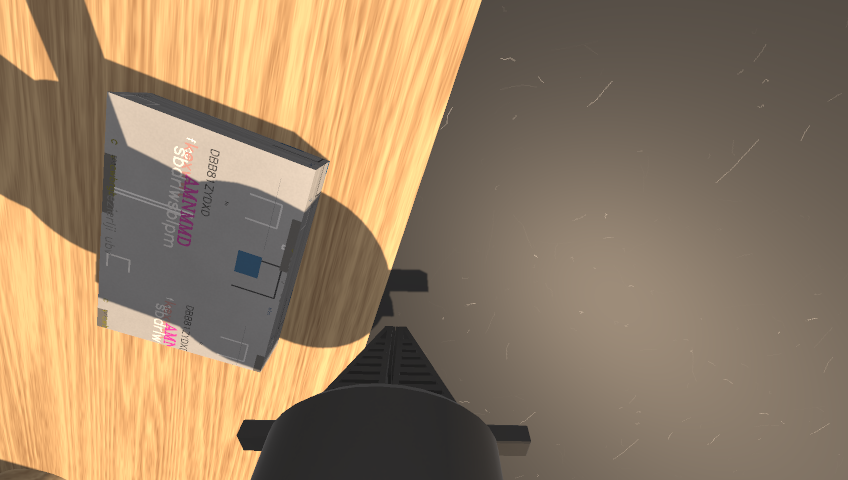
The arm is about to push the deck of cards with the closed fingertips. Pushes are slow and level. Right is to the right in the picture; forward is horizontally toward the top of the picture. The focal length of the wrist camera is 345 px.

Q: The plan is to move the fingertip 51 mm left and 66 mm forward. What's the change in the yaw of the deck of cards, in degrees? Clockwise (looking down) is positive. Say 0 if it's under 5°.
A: -30

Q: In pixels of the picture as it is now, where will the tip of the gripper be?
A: (253, 187)
